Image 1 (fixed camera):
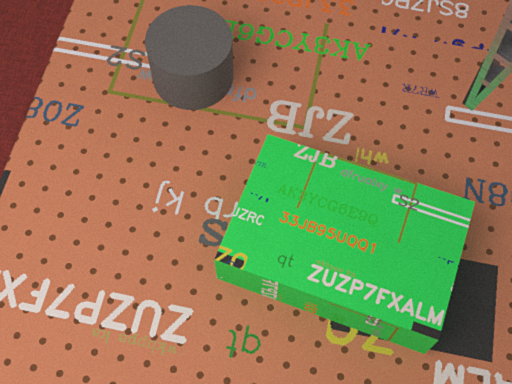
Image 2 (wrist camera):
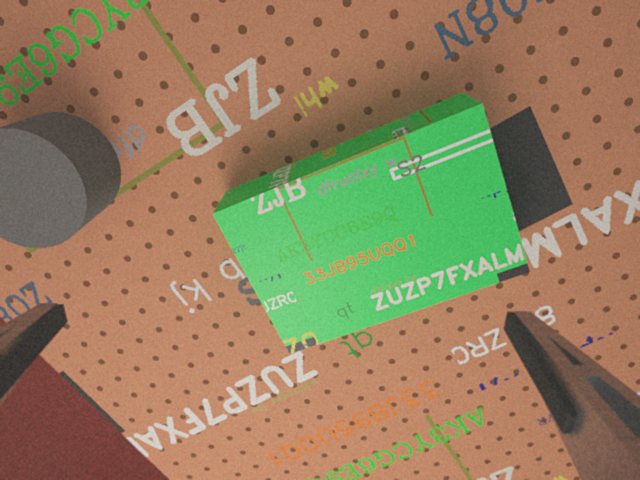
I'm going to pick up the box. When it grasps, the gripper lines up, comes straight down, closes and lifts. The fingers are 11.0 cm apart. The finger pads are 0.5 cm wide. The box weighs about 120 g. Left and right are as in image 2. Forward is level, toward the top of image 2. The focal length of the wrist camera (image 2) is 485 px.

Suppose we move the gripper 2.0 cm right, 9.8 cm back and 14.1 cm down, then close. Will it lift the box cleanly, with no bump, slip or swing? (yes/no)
no

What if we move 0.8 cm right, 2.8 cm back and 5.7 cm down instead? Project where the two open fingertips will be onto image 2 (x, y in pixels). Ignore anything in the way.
(176, 291) and (464, 296)

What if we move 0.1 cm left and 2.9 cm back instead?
(86, 400) and (485, 408)

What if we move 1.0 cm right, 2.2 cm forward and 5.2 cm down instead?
(158, 168) and (491, 173)

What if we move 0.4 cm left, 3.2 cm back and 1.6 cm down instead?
(101, 371) and (458, 378)

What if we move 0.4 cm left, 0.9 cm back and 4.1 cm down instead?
(120, 269) and (448, 275)

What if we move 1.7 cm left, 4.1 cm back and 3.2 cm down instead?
(88, 360) and (406, 366)
